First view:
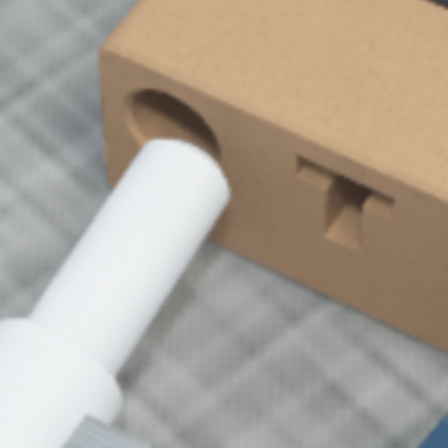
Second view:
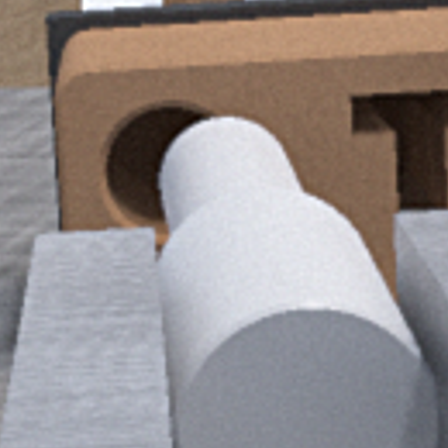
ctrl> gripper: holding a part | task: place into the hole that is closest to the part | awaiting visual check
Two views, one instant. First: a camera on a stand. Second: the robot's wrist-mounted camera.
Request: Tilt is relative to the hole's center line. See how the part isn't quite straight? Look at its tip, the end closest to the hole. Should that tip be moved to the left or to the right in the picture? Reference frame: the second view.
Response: Right

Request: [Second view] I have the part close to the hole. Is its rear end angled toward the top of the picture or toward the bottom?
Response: Bottom

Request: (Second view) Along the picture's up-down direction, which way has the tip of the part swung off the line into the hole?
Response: Upward

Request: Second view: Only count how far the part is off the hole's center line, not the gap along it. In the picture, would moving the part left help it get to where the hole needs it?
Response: Yes

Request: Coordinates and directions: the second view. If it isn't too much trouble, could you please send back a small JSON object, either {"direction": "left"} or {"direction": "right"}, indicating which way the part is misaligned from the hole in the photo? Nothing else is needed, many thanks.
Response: {"direction": "right"}
